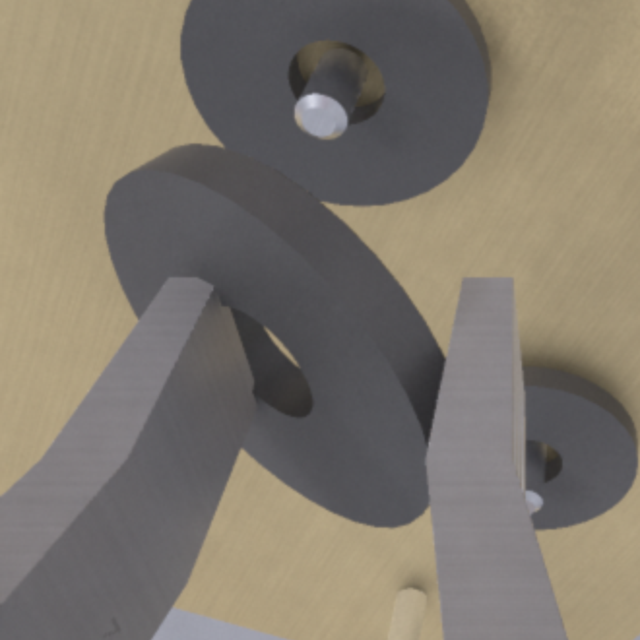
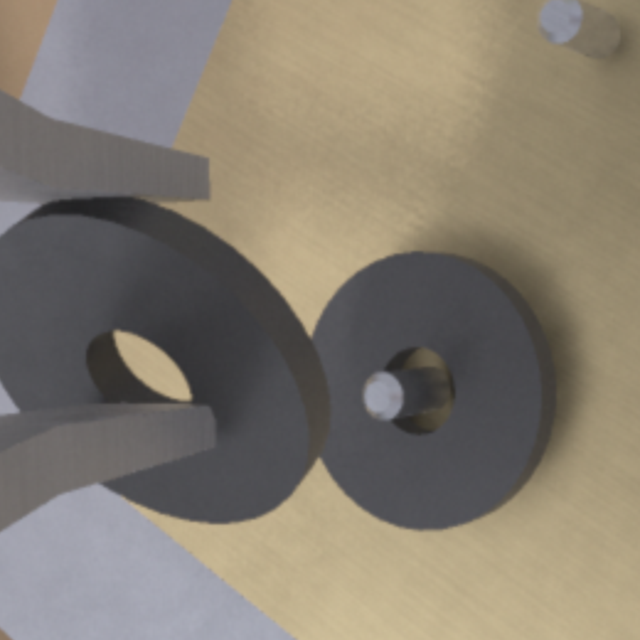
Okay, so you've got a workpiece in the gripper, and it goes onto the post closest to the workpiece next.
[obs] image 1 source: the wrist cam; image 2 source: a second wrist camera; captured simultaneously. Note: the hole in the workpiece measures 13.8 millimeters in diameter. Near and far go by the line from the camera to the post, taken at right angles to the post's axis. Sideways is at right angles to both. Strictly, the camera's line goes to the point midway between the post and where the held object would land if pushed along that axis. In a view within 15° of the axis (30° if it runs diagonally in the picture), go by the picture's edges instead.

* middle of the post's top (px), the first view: x=318, y=122
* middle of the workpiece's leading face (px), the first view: x=301, y=331
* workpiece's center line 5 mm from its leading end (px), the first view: x=263, y=361
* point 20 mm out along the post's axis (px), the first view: x=277, y=207
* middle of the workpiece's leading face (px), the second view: x=165, y=353
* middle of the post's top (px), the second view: x=377, y=397
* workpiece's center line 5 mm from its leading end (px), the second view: x=139, y=379
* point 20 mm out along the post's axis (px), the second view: x=292, y=409
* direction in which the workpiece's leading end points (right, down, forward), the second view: [0.32, -0.53, 0.78]
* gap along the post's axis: 42.4 mm
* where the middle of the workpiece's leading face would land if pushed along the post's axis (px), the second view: x=373, y=338
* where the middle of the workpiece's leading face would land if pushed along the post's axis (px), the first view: x=382, y=118

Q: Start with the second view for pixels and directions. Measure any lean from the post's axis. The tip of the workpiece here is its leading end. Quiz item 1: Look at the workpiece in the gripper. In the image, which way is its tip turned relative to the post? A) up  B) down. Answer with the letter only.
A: A

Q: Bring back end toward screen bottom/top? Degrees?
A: Toward screen top, 32.2°

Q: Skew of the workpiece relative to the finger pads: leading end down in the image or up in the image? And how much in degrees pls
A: up, 32.2°

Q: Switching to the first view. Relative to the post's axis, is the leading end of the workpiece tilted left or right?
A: right

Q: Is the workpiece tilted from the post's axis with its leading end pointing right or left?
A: right
